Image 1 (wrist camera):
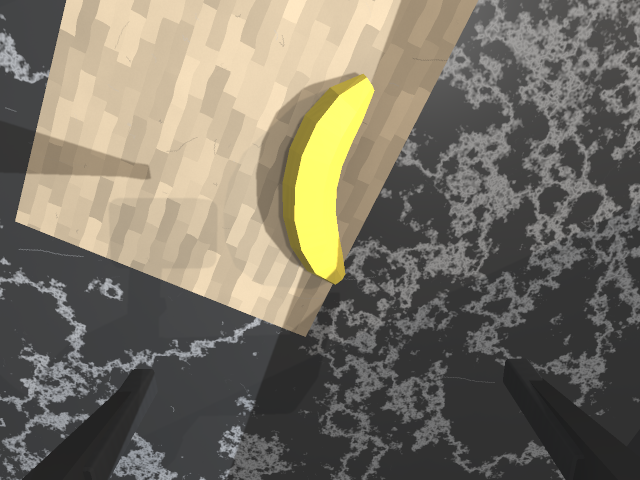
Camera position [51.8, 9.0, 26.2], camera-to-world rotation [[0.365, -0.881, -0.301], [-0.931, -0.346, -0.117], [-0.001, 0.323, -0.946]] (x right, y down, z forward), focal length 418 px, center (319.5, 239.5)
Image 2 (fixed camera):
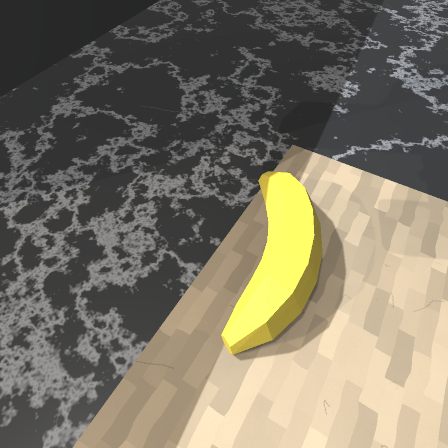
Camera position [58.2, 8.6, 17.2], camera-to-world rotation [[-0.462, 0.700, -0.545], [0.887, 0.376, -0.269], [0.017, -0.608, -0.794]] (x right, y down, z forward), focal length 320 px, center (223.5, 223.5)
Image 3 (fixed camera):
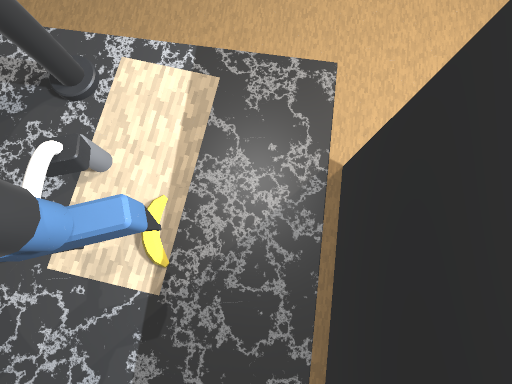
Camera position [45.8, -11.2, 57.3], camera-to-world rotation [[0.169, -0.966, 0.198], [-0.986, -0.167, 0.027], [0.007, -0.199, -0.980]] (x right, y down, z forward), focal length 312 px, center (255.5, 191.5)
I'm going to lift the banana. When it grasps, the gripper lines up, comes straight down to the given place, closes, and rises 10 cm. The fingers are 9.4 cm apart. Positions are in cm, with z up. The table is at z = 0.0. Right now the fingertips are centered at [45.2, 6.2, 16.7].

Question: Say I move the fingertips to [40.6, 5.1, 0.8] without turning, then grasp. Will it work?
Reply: No

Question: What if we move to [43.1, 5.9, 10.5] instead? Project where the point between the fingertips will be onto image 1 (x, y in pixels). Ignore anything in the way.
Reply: [314, 326]

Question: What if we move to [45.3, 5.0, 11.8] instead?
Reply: [355, 304]

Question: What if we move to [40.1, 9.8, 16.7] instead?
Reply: [152, 472]

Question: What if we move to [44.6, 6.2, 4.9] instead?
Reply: [320, 247]
